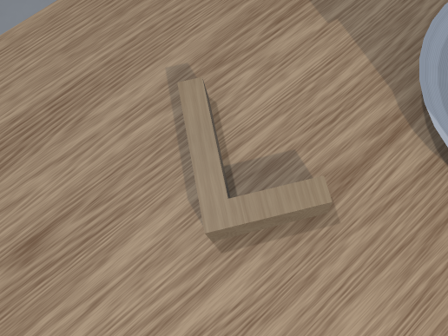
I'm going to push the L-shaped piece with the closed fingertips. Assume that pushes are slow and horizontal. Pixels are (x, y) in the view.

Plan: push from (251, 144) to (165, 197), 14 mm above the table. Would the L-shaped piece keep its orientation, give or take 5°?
No
